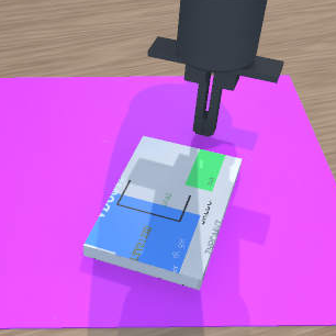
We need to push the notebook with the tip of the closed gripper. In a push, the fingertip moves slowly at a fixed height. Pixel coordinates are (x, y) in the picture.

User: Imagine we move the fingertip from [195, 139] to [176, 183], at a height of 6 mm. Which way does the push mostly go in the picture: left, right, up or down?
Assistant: down

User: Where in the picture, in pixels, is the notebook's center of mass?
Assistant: [168, 204]

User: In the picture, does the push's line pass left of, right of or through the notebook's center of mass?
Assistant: Through it

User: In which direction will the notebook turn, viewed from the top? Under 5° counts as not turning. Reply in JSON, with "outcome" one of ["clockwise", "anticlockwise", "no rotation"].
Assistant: {"outcome": "no rotation"}
